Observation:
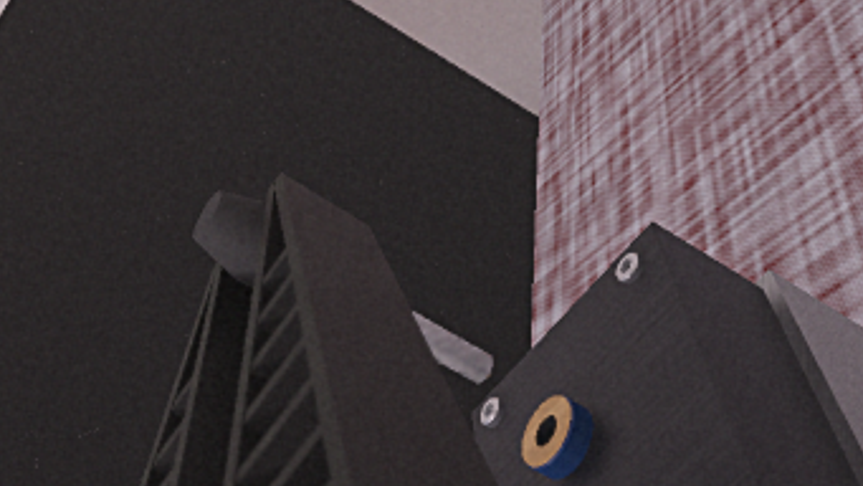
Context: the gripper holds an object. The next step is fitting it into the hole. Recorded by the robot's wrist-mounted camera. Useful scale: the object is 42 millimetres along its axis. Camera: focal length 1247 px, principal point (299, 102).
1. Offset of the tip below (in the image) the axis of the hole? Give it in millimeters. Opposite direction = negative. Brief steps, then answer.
Tip at (487, 371), hole at (546, 431)
Gap along the axis ≈ 10.7 mm
Pushed straight in, it lands at (553, 407)
Its miss has a component of 23.6 px toward the top of the picture
Scale that way ≈ 7.77 px/mm
Offset = 23.6 / 7.77 = 3.0 mm
=> -3.0

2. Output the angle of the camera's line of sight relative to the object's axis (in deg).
64

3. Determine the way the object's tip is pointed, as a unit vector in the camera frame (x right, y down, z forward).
[0.84, 0.50, 0.22]

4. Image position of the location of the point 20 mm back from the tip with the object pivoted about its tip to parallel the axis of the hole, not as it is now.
(358, 299)
